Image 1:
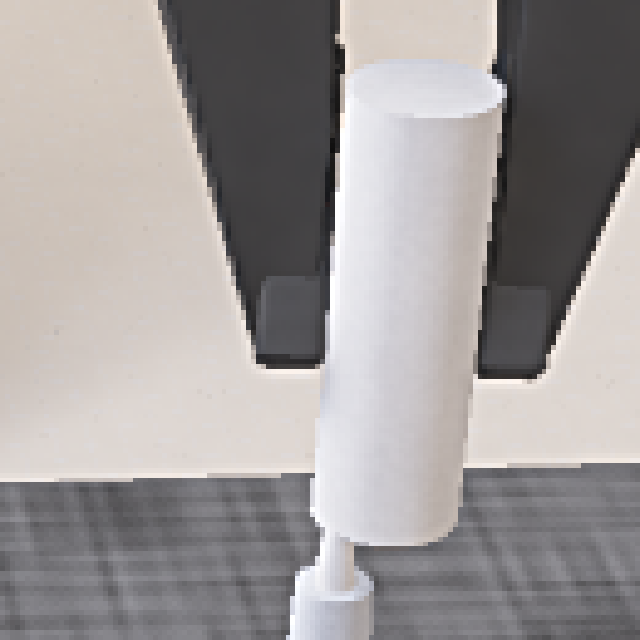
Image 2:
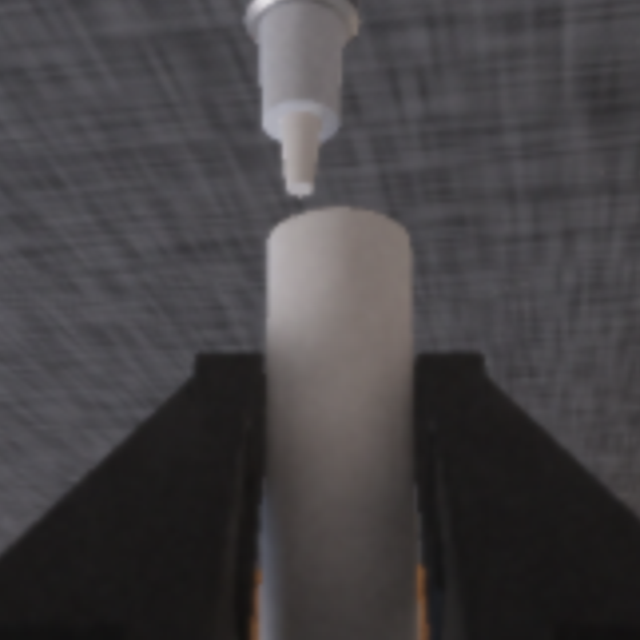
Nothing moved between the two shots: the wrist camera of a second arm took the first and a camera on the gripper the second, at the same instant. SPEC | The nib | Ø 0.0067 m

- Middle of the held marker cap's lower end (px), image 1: [383, 515]
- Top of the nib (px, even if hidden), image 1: [340, 516]
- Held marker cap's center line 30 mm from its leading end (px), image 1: [421, 138]
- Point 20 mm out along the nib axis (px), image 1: [362, 274]
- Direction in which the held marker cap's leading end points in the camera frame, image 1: [-0.02, 0.80, 0.60]
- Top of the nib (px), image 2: [299, 189]
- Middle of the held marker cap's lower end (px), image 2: [339, 240]
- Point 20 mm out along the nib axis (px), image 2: [296, 438]
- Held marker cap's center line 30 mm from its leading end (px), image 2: [339, 622]
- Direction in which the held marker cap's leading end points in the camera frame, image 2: [0.00, -0.94, 0.33]
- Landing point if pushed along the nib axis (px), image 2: [339, 214]
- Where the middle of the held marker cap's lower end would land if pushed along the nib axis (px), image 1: [381, 542]
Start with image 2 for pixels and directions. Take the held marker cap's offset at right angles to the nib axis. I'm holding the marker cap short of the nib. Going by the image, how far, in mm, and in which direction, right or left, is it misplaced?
3.1 mm, right
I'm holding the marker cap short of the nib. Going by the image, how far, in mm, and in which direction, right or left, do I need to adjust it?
3.1 mm, left
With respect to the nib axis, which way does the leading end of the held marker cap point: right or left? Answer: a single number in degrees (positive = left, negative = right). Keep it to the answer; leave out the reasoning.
0
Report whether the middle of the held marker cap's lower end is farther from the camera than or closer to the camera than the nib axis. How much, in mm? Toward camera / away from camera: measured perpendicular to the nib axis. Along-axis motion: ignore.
Farther, 3.9 mm
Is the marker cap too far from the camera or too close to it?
Too far from the camera, by 3.9 mm.
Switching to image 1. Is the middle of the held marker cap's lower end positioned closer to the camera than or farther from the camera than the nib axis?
Closer
